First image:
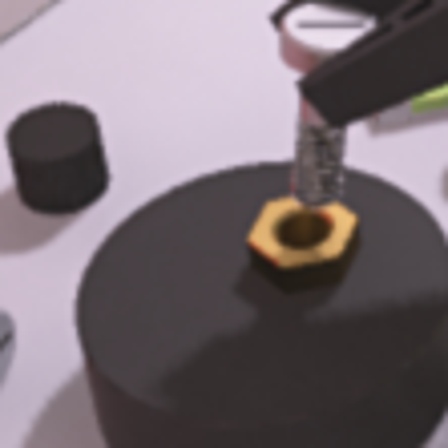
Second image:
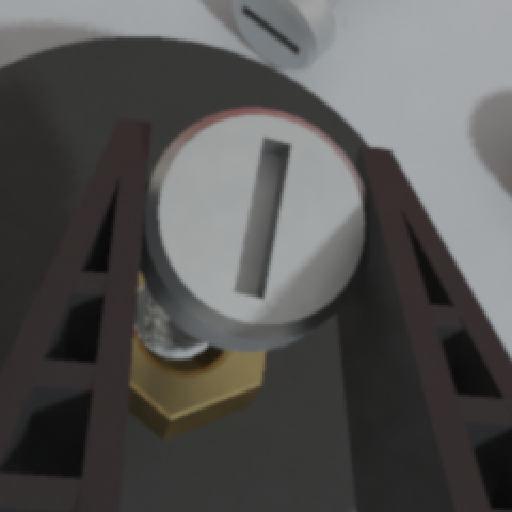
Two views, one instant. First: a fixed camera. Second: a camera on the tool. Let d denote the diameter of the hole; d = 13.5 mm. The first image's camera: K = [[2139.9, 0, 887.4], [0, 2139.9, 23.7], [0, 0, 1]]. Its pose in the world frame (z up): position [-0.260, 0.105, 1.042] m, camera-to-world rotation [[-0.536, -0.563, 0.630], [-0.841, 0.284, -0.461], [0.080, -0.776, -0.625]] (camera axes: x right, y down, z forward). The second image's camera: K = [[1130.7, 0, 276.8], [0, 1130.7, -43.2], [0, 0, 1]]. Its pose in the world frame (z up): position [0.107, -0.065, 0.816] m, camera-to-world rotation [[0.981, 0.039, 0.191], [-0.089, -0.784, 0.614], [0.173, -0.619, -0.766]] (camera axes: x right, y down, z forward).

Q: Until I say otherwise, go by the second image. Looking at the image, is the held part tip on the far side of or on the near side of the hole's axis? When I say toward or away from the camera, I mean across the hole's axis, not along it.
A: near side
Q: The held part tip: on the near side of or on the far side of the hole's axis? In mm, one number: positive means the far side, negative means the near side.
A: -4.1
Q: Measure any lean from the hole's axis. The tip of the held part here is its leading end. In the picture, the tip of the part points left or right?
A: left
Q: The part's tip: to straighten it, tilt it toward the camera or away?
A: Toward, by 9°.
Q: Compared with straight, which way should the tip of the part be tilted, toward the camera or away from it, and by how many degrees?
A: Toward the camera, 9°
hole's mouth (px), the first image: [302, 228]
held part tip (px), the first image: [316, 195]
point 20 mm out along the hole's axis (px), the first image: [295, 169]
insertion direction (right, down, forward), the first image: [-0.08, 0.78, 0.63]
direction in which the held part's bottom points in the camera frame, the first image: [-0.20, 0.85, 0.49]
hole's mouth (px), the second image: [186, 322]
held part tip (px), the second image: [175, 313]
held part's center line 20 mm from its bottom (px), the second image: [204, 281]
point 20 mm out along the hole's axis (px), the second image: [203, 265]
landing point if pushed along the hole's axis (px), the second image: [166, 345]
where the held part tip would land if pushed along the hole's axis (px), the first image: [320, 231]
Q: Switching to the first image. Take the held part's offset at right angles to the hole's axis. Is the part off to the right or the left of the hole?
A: It's off to the right.
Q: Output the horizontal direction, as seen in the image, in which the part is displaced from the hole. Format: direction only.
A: right
